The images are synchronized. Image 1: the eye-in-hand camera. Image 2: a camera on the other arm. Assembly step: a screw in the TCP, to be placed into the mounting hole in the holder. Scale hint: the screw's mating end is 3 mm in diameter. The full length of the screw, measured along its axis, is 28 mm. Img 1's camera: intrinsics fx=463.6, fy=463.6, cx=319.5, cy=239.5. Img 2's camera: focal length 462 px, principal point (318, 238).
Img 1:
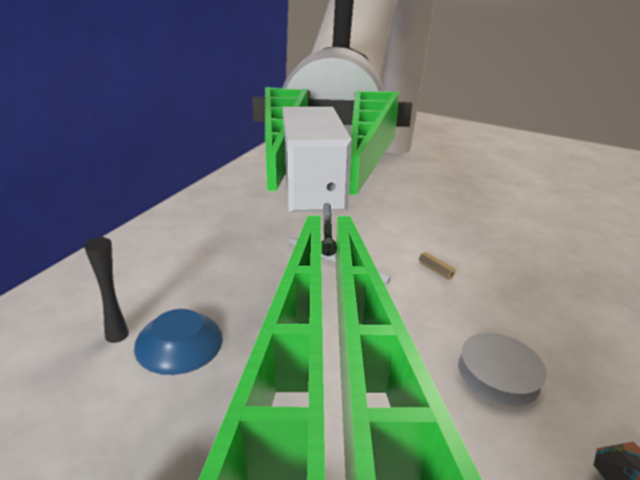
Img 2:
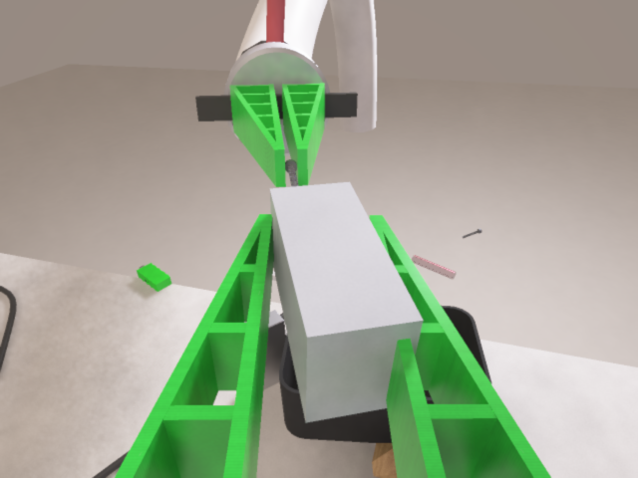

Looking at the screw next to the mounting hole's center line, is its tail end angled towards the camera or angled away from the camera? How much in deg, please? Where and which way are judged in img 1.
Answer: 7° away

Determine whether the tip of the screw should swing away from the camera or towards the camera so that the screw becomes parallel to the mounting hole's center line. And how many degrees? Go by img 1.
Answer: 7° away

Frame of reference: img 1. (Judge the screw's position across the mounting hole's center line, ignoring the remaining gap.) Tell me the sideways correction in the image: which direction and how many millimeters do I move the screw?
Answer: Right, 4 mm

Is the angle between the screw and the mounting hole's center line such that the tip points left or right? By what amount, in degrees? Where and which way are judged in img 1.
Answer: 8° right

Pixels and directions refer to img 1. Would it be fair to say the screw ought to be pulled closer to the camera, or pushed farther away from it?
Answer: pushed
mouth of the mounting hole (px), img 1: (331, 187)
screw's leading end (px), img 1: (326, 205)
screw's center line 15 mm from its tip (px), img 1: (327, 228)
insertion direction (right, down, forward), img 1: [-0.10, -0.47, 0.88]
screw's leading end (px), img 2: (295, 187)
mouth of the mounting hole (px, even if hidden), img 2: (293, 233)
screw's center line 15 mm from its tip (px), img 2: (292, 174)
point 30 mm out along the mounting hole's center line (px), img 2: (281, 190)
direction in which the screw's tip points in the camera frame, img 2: [0.12, 0.46, -0.88]
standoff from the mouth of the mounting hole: 26 mm
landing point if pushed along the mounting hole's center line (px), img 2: (307, 224)
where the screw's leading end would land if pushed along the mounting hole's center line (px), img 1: (320, 180)

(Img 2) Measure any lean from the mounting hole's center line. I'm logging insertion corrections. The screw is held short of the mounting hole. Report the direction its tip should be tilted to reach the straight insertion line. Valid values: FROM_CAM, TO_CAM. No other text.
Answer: FROM_CAM

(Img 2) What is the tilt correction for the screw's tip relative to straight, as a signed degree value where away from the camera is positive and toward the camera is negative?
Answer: +10°
